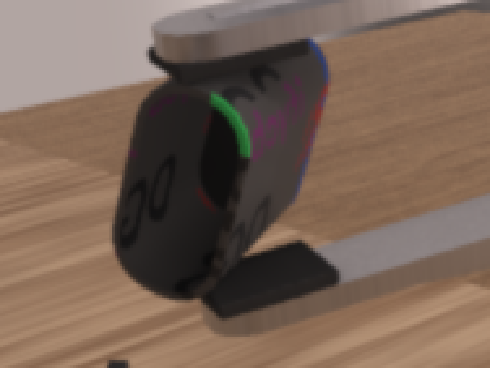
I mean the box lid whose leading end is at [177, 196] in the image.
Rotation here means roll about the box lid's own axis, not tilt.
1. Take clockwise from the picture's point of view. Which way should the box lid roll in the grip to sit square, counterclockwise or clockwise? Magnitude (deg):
counterclockwise, 23°

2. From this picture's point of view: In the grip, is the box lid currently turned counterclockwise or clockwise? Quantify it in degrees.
clockwise, 23°

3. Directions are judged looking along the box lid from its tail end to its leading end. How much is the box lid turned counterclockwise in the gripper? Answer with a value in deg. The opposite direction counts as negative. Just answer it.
23

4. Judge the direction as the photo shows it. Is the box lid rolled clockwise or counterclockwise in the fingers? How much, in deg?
clockwise, 23°
